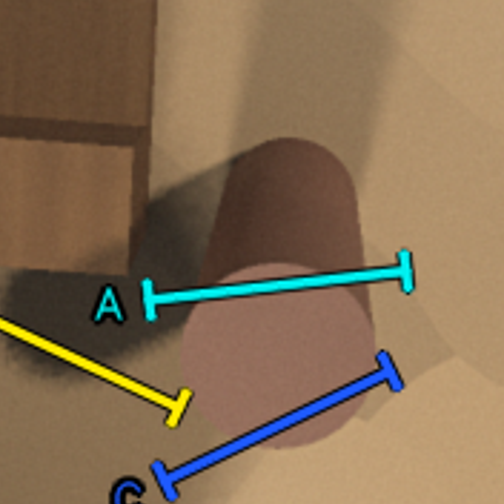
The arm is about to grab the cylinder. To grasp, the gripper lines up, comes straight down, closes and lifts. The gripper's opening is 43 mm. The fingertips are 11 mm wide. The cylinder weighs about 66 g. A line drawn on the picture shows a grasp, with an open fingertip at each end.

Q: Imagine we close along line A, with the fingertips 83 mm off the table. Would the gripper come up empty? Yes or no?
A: No
